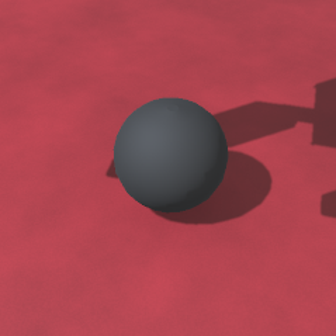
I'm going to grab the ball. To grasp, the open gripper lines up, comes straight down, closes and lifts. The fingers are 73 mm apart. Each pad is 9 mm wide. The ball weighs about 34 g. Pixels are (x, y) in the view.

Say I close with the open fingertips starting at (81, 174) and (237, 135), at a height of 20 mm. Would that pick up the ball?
Yes
